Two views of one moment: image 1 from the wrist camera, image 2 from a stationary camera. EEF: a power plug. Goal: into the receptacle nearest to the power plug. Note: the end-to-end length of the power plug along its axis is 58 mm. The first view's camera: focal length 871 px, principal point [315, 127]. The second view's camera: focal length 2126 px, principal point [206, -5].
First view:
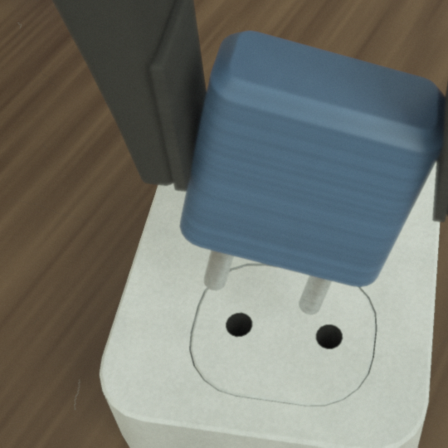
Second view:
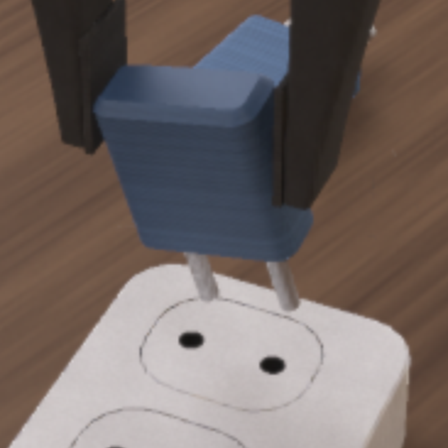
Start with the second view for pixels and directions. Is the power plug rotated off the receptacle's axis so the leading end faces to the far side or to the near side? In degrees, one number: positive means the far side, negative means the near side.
1
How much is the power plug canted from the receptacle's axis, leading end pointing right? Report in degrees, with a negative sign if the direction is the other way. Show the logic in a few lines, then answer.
Leading end at [250, 301]
50 mm back along its center line: [190, 118]
If it were straight, that would be at [252, 110]
The difference has a component of 62.0 px left
At about 5.07 px/mm, that's 62.0 / 5.07 = 12.2 mm
Its top leans asin(12.2 / 50) = 14° that way, so its leading end points right
=> 14
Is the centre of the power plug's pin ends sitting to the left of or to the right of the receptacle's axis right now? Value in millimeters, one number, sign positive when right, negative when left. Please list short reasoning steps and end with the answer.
Leading end at [250, 301], receptacle at [231, 352]
Gap along the axis ≈ 15.4 mm
Pushed straight in, it lands at [249, 355]
Its miss has a component of 17.7 px right
Scale that way ≈ 4.66 px/mm
Offset = 17.7 / 4.66 = 3.8 mm
=> 3.8
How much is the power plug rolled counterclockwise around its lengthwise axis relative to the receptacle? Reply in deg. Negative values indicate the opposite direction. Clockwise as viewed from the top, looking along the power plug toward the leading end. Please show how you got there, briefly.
Across its leading end, its midline runs from [201, 295] to [299, 307]
Matched to the receptacle, that would run from [201, 295] to [299, 307]
So it's rolled about 0°
=> 0
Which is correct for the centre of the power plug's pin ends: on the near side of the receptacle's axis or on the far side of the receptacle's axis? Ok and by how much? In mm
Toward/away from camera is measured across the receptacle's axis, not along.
0.8 mm to the near side
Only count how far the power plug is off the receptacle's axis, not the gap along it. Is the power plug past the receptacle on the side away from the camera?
No
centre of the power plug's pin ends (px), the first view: [261, 294]
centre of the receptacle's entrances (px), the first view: [283, 330]
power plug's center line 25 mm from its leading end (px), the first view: [289, 215]
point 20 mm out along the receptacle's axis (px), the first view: [281, 281]
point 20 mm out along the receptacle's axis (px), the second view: [232, 282]
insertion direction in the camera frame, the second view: [0.00, 0.83, 0.56]
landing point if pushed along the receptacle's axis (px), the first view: [265, 331]
